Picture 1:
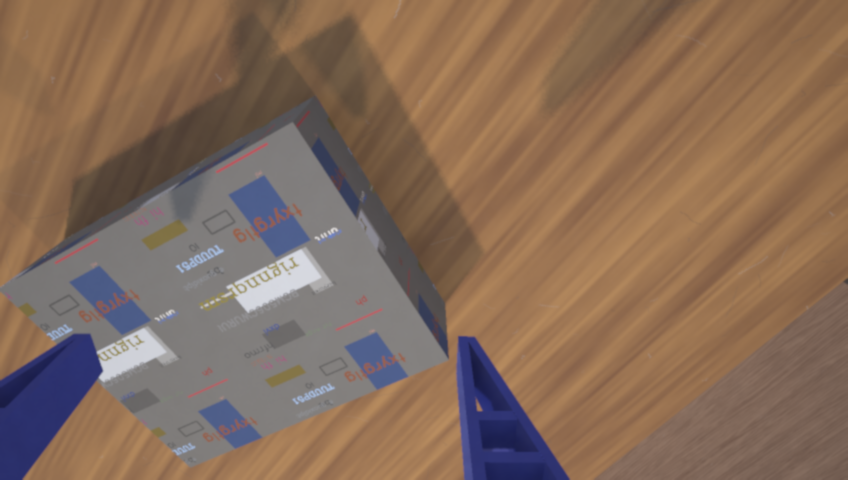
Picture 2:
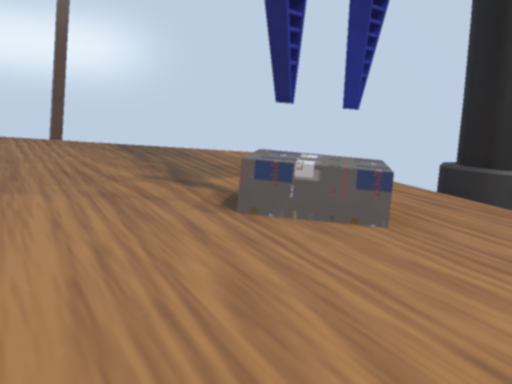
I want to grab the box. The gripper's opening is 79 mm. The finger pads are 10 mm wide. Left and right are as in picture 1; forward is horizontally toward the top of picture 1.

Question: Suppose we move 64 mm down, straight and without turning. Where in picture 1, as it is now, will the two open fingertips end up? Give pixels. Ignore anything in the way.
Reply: (205, 225) and (445, 227)

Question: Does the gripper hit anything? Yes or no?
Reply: Yes
